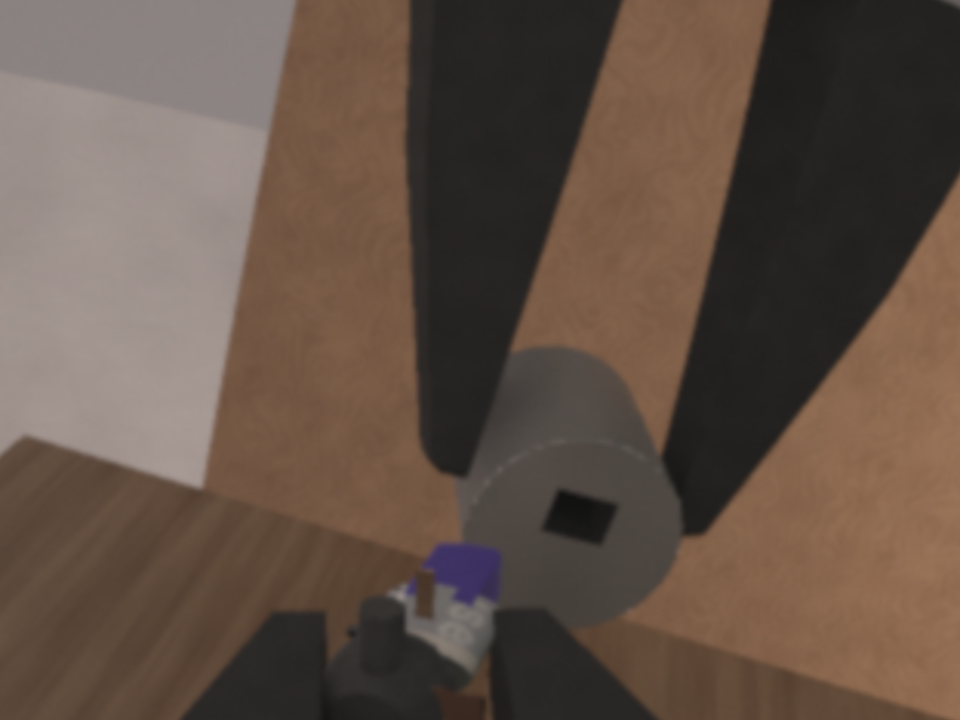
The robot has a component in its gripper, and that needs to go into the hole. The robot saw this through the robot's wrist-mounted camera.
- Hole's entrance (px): (580, 517)
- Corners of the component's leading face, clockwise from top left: (460, 542), (494, 548), (493, 571), (459, 565)
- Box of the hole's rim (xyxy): [540, 487, 619, 546]
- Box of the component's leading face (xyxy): [459, 542, 494, 571]
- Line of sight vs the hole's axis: 32°
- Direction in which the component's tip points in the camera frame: [0.36, -0.42, 0.83]
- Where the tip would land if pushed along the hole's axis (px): (468, 498)
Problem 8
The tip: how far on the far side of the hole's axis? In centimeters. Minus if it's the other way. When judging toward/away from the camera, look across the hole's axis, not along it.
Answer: -0.72
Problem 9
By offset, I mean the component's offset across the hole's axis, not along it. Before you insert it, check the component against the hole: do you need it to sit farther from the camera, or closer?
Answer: Farther
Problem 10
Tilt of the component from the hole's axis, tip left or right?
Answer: Right
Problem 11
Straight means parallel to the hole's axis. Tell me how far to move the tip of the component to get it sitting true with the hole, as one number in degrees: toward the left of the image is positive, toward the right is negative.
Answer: 19°
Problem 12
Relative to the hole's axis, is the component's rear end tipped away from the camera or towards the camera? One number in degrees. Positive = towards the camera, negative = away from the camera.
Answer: 10
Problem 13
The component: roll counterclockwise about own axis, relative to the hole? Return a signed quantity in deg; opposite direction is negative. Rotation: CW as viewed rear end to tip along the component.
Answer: 17
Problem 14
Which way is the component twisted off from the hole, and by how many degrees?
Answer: Counterclockwise, 17°
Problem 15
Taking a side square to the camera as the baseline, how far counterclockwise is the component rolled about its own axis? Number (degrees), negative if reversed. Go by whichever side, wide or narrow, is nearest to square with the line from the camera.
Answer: 26
